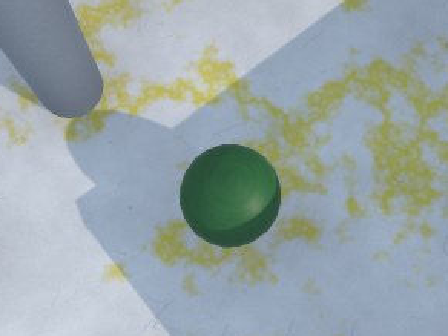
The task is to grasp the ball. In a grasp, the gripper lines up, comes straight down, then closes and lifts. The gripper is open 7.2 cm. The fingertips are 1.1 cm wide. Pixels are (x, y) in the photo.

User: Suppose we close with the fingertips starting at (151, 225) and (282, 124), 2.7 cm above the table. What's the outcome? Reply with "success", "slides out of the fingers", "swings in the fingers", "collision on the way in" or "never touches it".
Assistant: success
